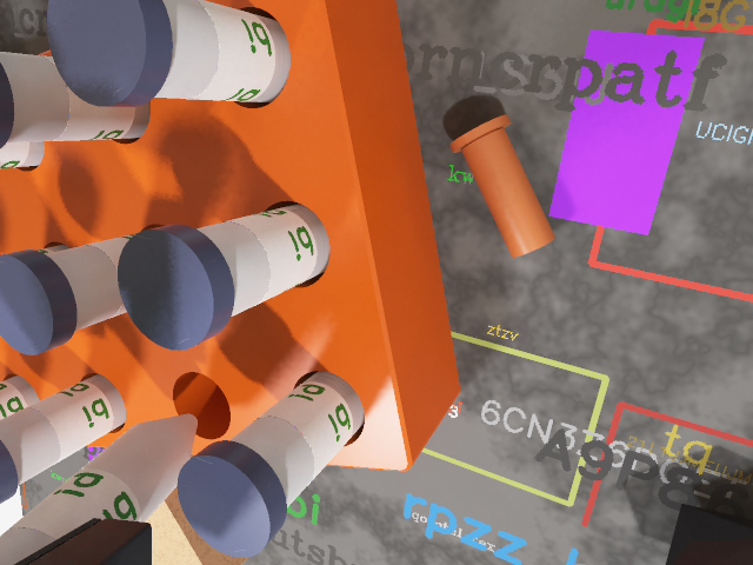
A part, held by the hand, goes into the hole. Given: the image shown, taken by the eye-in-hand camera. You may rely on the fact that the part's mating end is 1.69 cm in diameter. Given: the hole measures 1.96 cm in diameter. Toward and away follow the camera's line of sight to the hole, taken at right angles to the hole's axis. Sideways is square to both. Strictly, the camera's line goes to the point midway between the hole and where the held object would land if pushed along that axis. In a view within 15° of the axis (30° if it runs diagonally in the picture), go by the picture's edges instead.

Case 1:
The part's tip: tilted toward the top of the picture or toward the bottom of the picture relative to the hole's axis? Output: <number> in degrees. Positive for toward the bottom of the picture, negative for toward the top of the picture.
-7

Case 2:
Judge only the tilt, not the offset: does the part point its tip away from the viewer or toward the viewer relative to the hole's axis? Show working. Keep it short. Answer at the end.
If it were straight, the part would be seen about 52° from end-on
It's seen about 42° from end-on
Its rear end leans 52 - 42 = 10° toward the viewer, so its tip points away from the viewer
Answer: Away

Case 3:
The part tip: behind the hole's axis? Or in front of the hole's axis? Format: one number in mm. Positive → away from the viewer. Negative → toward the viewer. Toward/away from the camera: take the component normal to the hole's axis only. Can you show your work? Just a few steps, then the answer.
Tip at (190, 421), hole at (201, 406)
Gap along the axis ≈ 6.3 mm
Pushed straight in, it lands at (206, 409)
Its miss has a component of 2.7 px toward the viewer
Scale that way ≈ 2.59 px/mm
Offset = 2.7 / 2.59 = 1.0 mm
Answer: -1.0
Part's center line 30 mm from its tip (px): (113, 495)
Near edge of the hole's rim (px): (222, 391)
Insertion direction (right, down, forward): [0.41, -0.26, 0.87]
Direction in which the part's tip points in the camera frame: [0.21, -0.27, 0.94]
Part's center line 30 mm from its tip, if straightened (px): (88, 489)
